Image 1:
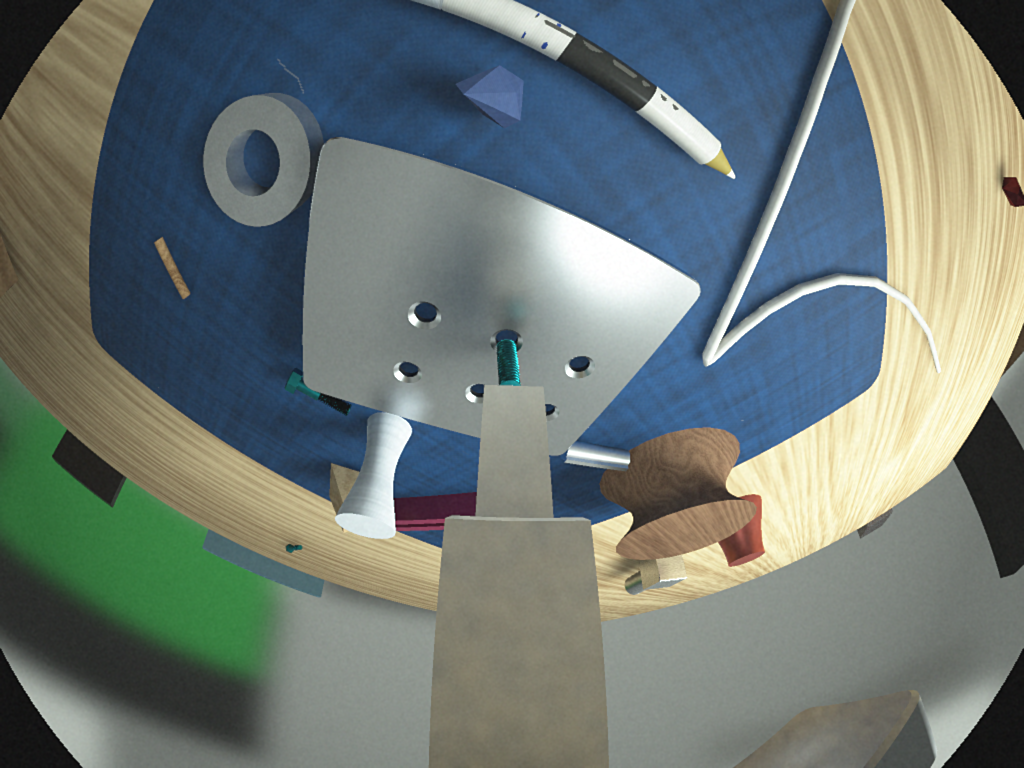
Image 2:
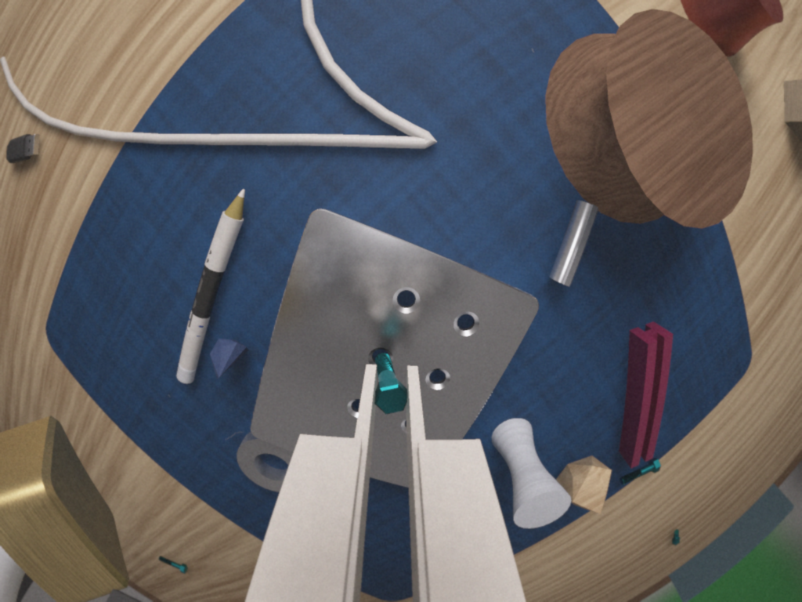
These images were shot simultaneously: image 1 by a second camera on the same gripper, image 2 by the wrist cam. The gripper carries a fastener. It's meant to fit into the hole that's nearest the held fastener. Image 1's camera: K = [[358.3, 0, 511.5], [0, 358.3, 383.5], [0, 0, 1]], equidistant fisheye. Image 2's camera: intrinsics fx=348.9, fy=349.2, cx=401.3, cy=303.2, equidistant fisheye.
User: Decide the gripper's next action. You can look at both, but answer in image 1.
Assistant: Swing the fastener's rear end 5 degrees left and 7 degrees to the near side, pivoting on its leading end. Move the fastener 0.9 mm to the near side. Then push it straight in.
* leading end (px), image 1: (506, 345)
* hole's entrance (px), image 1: (506, 342)
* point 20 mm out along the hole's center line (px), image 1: (505, 391)
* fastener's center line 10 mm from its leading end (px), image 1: (508, 372)
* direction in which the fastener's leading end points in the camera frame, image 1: [-0.07, -0.79, 0.61]
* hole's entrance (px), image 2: (380, 358)
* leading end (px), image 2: (383, 359)
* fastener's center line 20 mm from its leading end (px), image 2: (388, 384)
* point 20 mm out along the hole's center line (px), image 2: (378, 387)
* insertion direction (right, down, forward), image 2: [-0.01, -0.32, 0.95]
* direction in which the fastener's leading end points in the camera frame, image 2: [-0.14, -0.25, 0.96]
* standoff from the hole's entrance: 0.5 mm
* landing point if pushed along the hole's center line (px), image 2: (383, 359)
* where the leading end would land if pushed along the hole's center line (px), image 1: (506, 344)
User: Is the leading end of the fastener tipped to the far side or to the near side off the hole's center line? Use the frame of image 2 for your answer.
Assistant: far side
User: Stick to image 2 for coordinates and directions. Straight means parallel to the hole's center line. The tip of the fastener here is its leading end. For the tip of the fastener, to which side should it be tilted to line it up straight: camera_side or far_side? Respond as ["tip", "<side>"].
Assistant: ["tip", "camera_side"]
